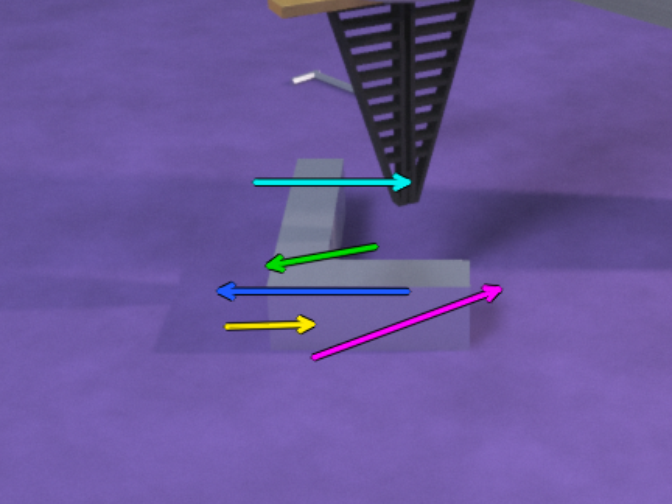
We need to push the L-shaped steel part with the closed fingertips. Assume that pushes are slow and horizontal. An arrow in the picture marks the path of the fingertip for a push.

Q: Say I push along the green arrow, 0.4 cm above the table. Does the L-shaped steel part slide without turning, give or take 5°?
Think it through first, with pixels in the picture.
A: The push goes from (375, 246) to (269, 265).
In the picture, it goes mostly left.
The center of mass is at (336, 264). Projected to the push's height, it's at (337, 287).
The push's line passes above the center of mass.
Pushing left, above the center of mass, turns it counterclockwise.
Answer: No.
